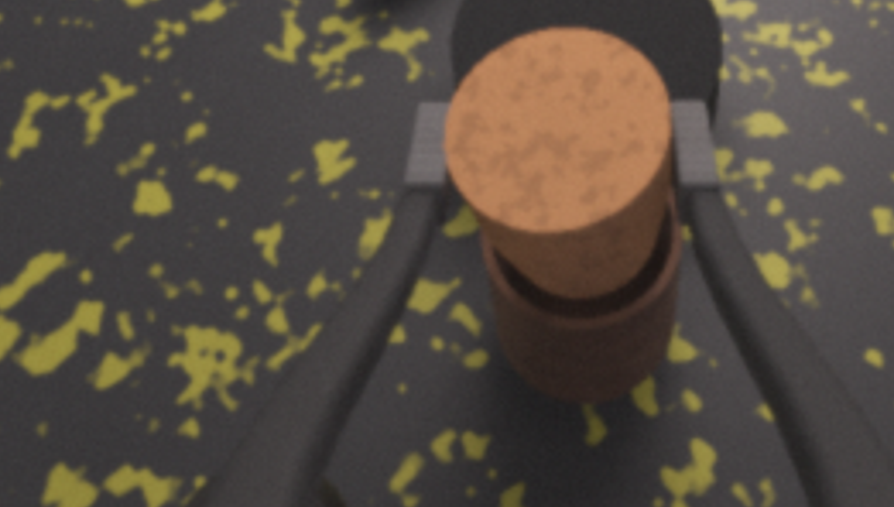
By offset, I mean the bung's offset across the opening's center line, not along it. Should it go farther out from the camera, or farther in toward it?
Farther out from the camera, 5.0 mm.

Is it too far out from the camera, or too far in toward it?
Too far in toward the camera, 5.0 mm.

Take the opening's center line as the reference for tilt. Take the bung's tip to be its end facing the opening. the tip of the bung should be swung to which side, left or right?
left

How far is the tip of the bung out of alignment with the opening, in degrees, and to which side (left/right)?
6 degrees, right
